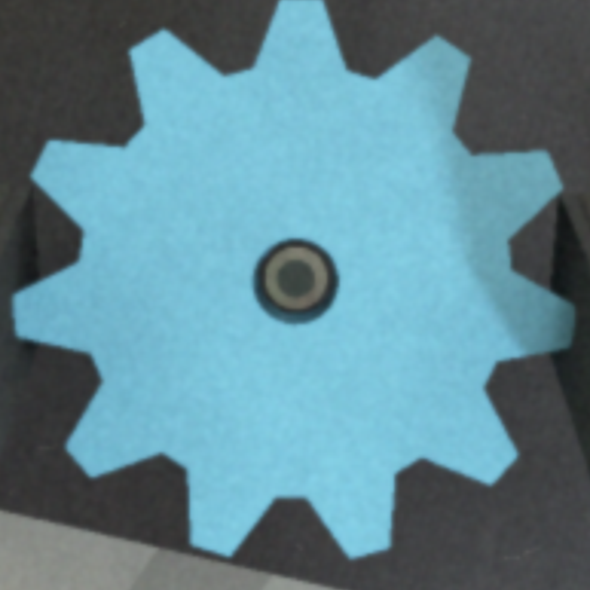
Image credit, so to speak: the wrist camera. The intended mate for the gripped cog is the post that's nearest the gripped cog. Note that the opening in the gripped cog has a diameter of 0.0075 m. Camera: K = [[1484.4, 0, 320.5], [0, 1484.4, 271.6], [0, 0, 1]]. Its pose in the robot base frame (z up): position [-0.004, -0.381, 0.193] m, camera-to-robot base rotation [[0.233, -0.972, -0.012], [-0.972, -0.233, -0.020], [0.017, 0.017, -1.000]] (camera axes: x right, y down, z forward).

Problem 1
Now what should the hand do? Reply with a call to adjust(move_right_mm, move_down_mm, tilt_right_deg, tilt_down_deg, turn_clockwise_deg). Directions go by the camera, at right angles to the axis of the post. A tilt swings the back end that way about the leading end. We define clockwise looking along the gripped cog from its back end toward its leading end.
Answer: adjust(0.0, 0.3, 0, 0, 0)
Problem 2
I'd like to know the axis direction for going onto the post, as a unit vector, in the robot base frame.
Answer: [0.00, 0.00, -1.00]
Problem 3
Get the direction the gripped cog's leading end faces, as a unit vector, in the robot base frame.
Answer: [0.00, 0.00, -1.00]
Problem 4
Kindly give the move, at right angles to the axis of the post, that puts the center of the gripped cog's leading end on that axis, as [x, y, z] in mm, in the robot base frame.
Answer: [-0.3, -0.1, 0.0]
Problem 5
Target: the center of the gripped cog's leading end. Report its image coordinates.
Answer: (296, 276)
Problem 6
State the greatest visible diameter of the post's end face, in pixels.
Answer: 38 px
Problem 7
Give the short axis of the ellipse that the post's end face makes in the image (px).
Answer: 38 px
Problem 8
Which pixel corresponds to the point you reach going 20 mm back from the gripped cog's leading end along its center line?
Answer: (295, 281)
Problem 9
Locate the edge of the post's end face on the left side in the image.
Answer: (276, 278)
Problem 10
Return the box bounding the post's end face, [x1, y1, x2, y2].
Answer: [276, 259, 315, 297]
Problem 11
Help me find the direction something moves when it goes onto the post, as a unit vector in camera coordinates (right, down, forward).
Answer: [-0.02, -0.02, 1.00]
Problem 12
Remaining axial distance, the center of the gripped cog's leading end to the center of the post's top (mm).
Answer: Unclear when looking along the axis: probably 0 to 9 mm. A side view would help.
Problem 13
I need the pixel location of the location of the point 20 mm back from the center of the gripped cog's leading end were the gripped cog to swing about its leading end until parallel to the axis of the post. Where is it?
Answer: (296, 281)
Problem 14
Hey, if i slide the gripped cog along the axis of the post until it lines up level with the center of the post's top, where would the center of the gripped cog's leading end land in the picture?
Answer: (296, 275)
